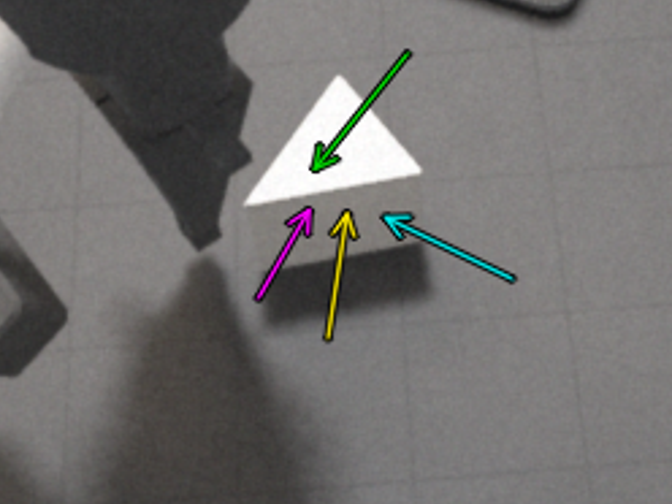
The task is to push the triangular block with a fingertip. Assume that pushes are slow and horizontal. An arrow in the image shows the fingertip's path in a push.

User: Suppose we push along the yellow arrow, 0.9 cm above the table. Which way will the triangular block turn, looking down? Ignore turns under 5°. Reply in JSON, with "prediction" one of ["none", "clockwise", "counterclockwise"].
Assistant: {"prediction": "none"}
